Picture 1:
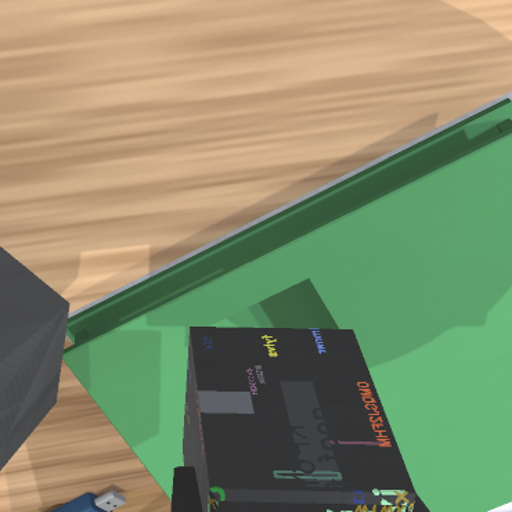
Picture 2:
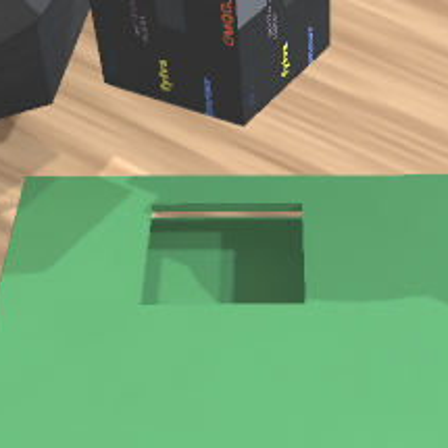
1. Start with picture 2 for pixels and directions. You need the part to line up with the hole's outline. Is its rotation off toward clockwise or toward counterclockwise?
It's off toward clockwise.

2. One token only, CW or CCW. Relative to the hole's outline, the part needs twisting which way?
CCW

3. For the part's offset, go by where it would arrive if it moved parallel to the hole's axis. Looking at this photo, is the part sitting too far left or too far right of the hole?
It's sitting too far right.

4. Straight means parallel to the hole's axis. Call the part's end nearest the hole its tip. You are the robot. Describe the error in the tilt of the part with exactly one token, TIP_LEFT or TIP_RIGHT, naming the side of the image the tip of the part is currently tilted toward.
TIP_RIGHT

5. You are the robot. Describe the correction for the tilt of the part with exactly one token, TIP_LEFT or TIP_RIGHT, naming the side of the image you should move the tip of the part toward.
TIP_LEFT

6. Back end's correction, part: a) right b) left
a

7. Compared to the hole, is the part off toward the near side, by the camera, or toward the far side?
Toward the far side, 18.3 mm.

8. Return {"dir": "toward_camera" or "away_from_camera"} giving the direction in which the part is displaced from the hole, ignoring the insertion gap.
{"dir": "away_from_camera"}
